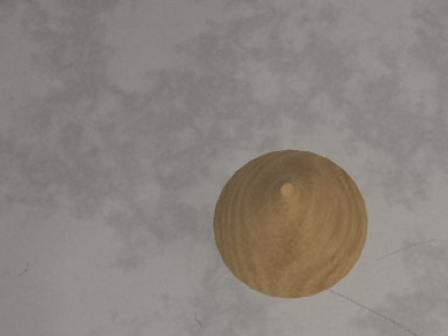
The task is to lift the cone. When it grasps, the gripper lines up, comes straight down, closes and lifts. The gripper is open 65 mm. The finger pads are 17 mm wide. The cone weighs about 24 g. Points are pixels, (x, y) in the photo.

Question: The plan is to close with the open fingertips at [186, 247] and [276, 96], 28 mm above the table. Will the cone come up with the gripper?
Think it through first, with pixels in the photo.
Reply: Way in: clear.
Between the pads: nothing. They close 4 mm to the side of it.
Answer: No.
